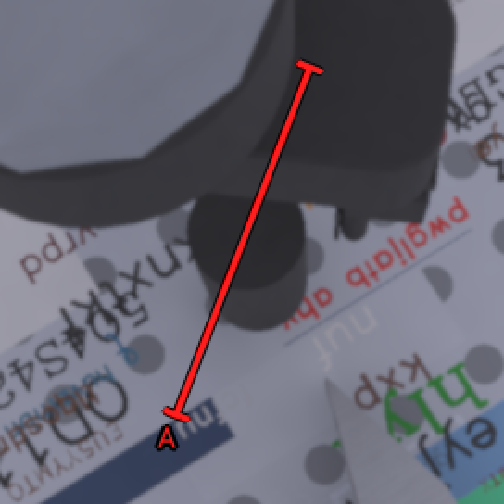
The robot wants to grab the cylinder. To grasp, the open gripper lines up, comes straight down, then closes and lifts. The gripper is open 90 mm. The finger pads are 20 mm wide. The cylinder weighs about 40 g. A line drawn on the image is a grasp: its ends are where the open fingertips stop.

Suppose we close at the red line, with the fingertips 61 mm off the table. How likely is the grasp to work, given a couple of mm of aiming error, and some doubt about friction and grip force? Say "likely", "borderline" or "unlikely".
likely
